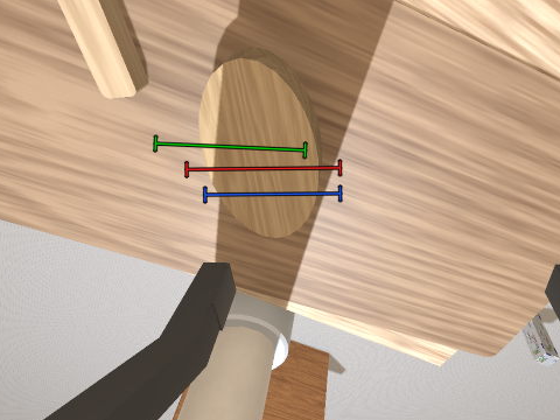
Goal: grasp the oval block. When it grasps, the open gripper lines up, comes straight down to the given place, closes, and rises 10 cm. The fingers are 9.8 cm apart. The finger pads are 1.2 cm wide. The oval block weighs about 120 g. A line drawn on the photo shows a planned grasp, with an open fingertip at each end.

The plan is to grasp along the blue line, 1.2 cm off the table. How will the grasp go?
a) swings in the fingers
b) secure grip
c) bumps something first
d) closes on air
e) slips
b
